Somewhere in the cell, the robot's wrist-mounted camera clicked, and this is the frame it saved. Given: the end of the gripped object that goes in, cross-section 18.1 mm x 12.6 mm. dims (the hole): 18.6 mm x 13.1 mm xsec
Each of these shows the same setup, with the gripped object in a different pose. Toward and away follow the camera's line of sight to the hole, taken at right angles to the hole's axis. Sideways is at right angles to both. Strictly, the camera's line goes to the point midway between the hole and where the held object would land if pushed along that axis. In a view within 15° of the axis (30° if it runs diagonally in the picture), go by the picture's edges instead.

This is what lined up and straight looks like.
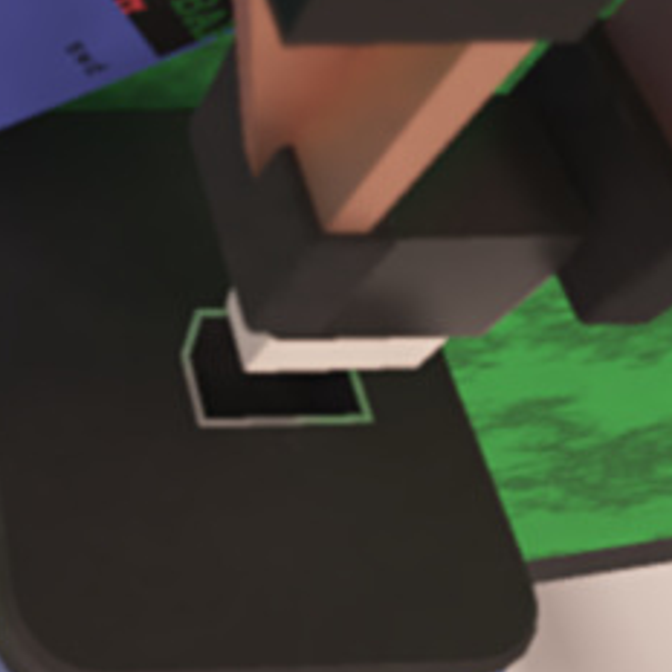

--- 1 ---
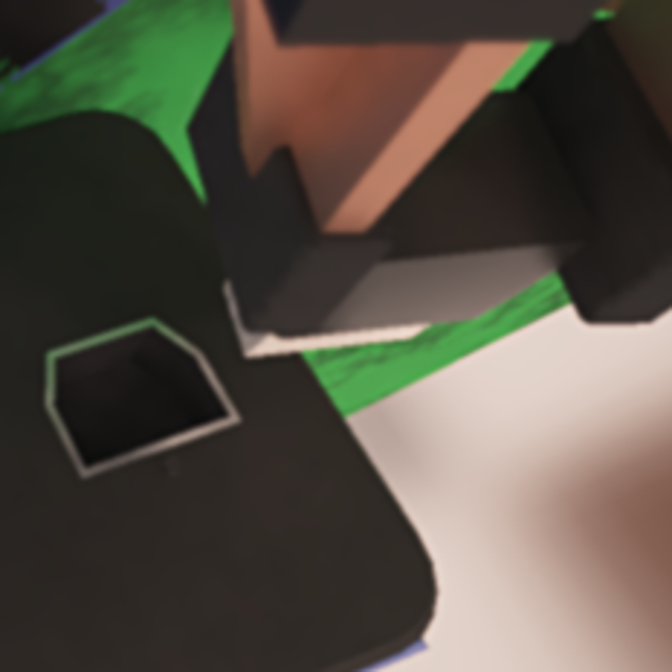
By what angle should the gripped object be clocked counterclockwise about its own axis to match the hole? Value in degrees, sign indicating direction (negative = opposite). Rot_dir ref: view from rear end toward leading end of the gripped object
13
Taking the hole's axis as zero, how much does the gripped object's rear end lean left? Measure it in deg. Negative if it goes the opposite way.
-5
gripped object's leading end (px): [307, 291]

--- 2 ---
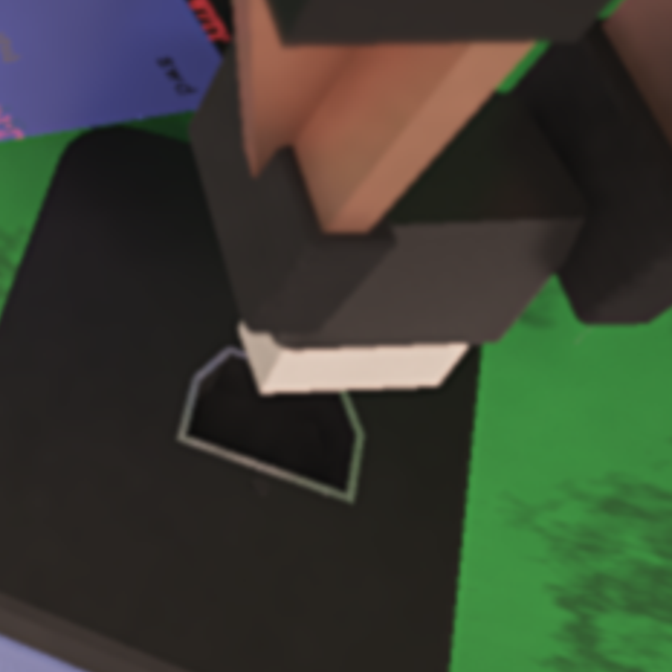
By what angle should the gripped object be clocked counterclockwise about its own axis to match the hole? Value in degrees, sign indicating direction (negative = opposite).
-26
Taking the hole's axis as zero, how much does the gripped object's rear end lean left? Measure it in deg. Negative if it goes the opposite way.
-2
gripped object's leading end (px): [327, 337]

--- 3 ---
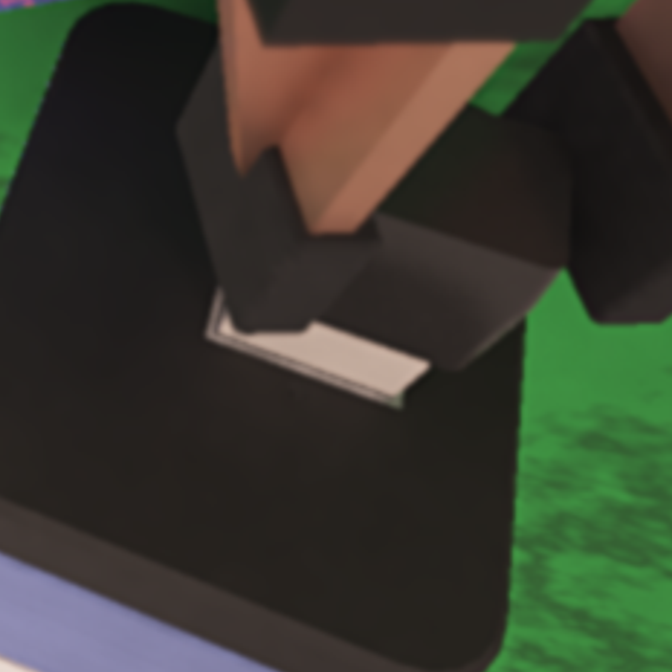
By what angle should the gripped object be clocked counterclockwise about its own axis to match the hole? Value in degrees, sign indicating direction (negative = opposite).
0
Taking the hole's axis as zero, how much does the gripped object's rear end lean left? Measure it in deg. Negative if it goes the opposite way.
0
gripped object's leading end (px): [312, 314]

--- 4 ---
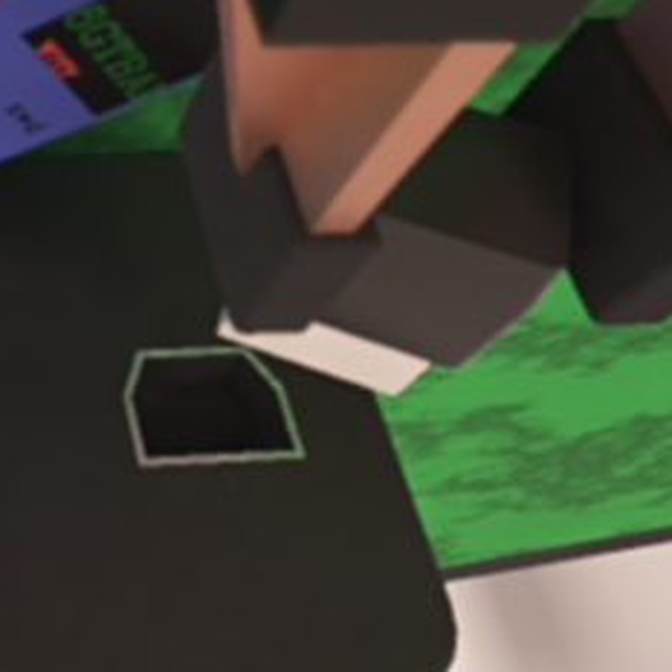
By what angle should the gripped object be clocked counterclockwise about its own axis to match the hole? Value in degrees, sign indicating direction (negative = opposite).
25
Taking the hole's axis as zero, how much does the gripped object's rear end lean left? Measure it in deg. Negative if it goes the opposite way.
0
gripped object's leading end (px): [312, 314]

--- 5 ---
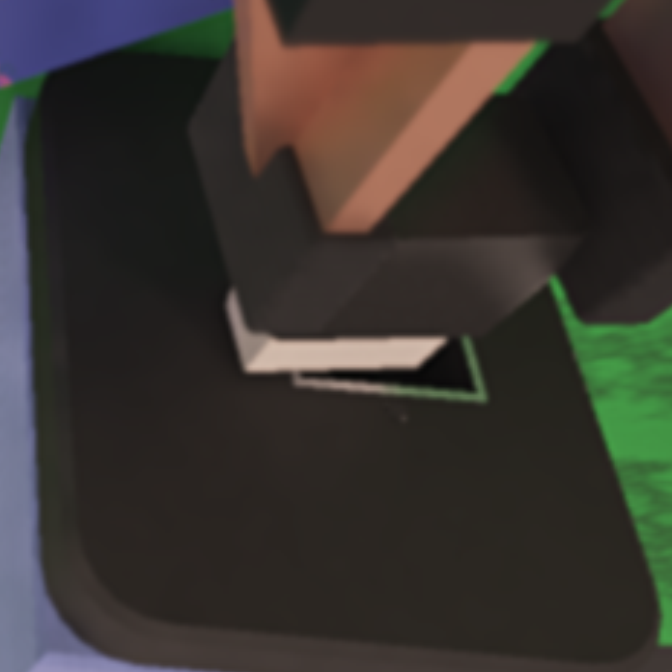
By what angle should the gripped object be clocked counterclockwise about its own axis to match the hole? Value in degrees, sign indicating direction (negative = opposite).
-7
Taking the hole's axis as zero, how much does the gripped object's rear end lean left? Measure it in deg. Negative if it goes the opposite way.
0
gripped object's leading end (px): [312, 314]

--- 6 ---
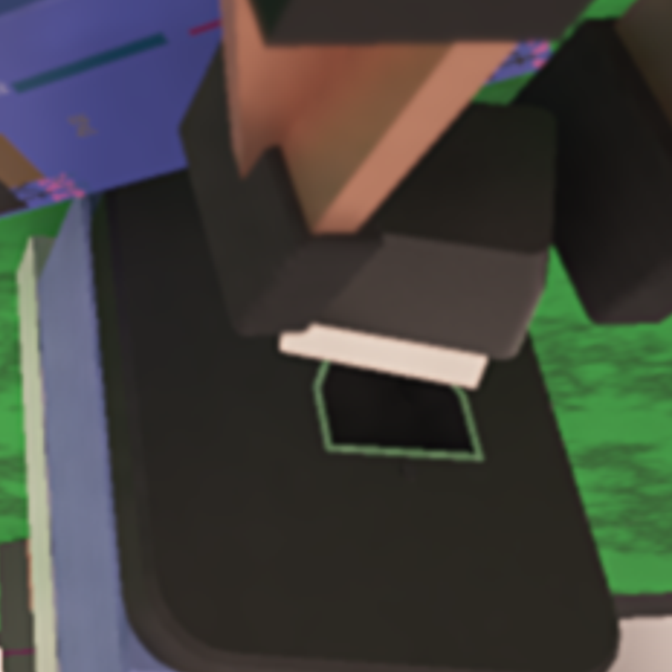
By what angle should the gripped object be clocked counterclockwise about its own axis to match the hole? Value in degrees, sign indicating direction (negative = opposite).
17
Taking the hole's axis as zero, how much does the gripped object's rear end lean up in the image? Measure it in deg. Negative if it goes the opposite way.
13
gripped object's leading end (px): [380, 315]

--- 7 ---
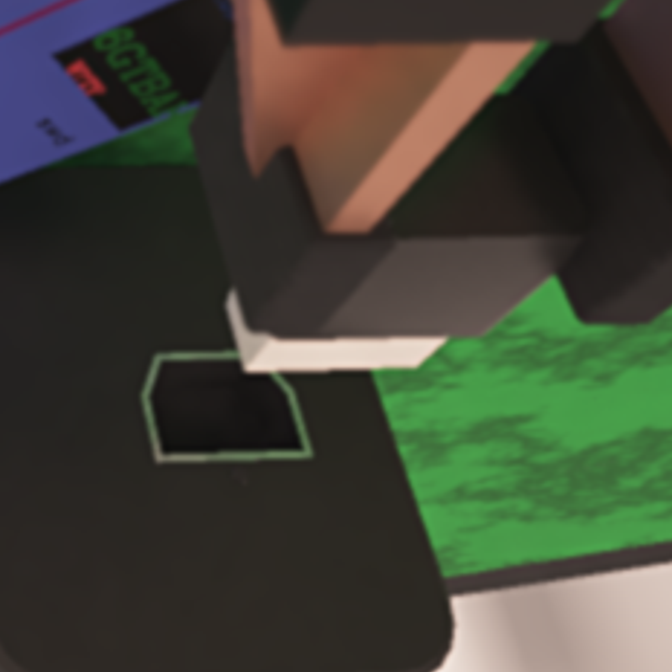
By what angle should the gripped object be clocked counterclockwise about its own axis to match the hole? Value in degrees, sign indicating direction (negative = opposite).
0
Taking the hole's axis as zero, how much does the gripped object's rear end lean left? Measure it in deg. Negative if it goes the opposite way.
0
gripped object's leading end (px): [312, 314]
